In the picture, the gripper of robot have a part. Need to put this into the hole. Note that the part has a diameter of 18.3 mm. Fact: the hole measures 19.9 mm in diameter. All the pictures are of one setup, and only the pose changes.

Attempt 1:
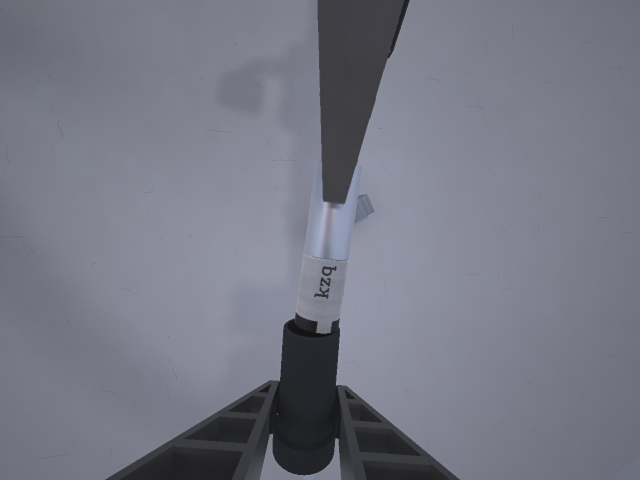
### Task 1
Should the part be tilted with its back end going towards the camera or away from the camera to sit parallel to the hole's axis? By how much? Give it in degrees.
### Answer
0°

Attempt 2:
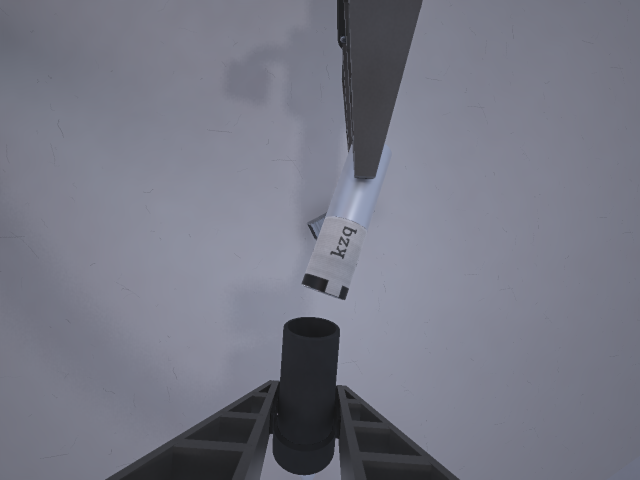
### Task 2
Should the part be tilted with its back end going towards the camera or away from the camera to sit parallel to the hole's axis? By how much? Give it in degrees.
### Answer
towards, 16°

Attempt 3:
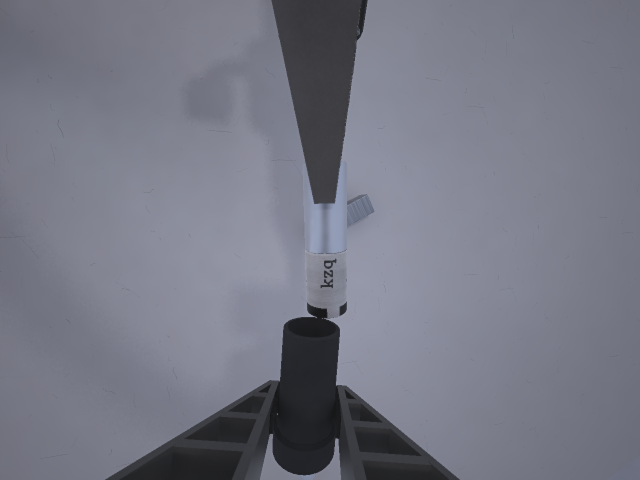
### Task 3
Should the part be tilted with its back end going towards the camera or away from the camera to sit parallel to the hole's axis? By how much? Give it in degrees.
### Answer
away, 8°

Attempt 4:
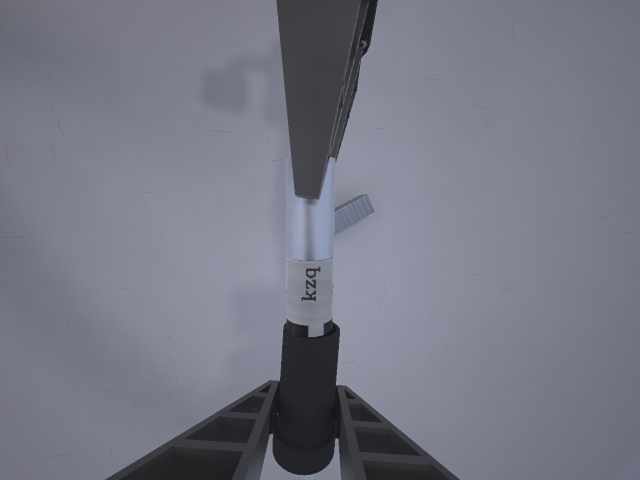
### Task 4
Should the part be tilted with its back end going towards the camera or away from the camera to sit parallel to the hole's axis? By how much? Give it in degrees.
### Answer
away, 3°

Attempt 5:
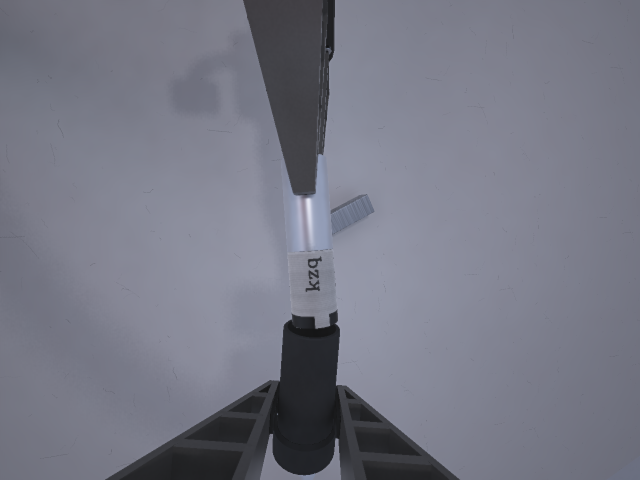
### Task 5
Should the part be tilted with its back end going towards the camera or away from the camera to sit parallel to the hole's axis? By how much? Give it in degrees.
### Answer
towards, 4°

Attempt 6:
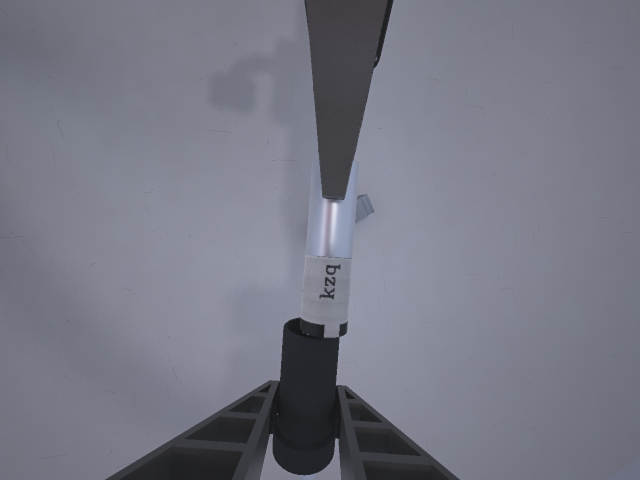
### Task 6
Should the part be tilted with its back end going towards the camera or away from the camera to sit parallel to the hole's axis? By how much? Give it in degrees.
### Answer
towards, 5°

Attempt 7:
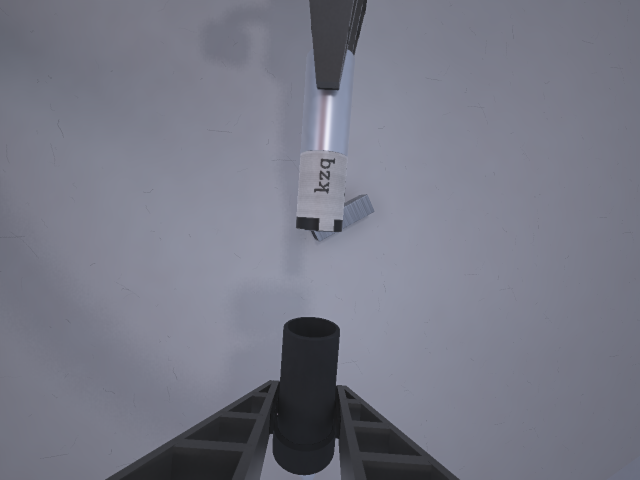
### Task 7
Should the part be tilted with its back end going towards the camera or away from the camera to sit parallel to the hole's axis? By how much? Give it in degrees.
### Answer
0°
